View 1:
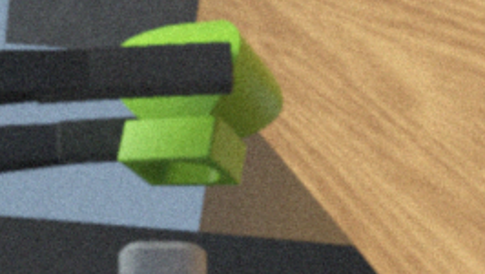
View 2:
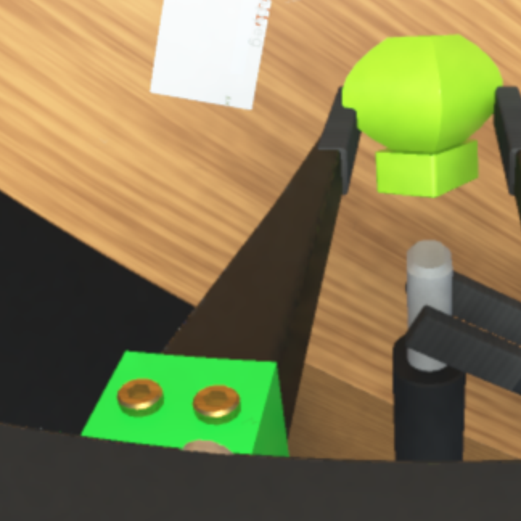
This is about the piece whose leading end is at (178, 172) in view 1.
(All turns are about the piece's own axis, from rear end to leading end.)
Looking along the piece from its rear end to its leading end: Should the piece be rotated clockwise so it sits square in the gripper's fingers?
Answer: No

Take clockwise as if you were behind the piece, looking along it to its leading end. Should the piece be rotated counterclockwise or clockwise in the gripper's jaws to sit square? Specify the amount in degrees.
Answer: 28° counterclockwise
